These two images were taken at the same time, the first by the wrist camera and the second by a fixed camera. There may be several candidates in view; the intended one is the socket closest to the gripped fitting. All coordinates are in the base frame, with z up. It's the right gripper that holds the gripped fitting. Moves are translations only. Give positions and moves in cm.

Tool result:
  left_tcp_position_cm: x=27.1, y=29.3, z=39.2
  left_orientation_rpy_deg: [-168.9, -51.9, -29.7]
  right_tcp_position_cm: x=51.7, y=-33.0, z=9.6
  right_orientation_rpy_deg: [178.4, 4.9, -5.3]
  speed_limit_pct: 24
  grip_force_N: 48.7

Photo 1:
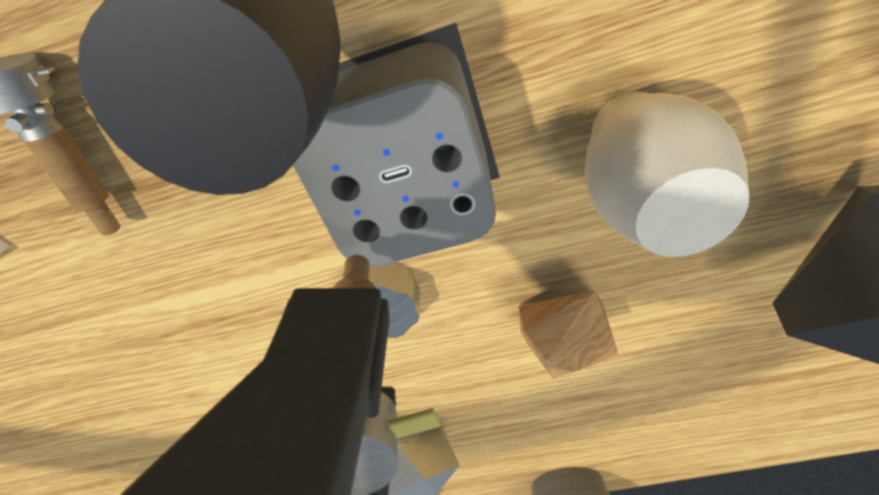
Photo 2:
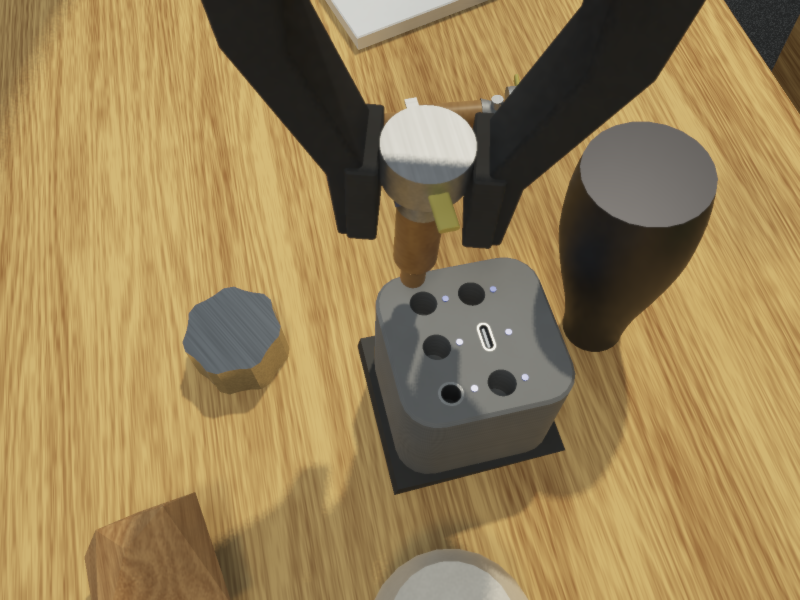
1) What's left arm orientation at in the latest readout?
[-168.9, -51.9, -29.7]

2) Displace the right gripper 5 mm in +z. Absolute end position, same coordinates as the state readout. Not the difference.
x=51.7, y=-33.0, z=10.1
